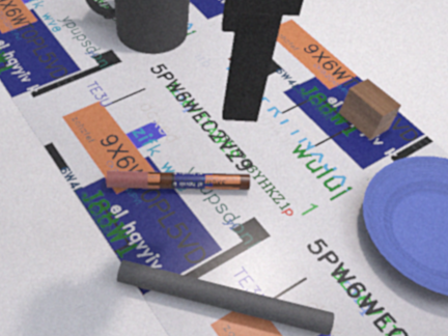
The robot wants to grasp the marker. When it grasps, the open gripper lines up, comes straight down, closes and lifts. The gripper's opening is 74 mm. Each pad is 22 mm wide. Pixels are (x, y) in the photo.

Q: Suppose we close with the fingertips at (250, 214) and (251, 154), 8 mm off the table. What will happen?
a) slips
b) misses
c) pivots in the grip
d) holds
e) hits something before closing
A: d
